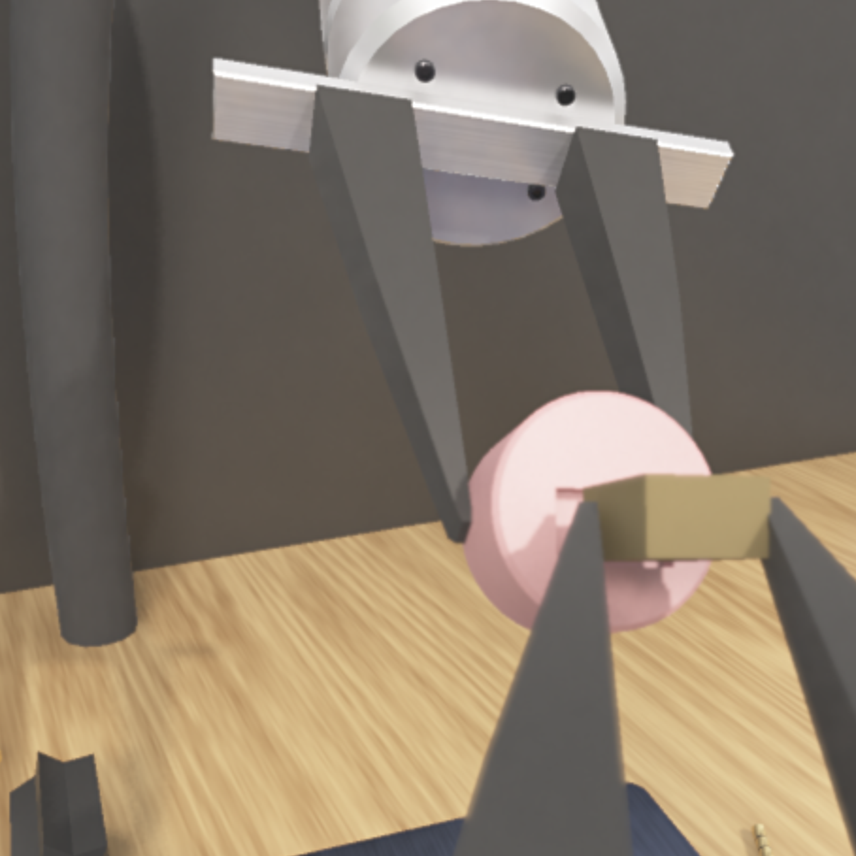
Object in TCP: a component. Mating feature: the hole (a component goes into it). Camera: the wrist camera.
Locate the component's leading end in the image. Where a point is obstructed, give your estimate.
[639, 525]
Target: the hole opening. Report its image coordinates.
[615, 527]
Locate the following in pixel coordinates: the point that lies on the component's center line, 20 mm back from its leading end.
[703, 517]
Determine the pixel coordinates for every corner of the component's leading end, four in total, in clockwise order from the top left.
[582, 487], [693, 490], [694, 561], [582, 561]
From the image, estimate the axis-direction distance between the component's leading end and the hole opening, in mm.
8 mm
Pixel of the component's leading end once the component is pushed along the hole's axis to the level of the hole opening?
[619, 532]
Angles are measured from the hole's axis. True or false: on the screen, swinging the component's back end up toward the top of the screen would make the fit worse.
False
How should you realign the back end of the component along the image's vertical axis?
Tilt it up
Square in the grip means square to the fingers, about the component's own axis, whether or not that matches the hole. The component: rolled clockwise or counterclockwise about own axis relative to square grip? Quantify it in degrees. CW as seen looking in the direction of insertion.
clockwise, 1°
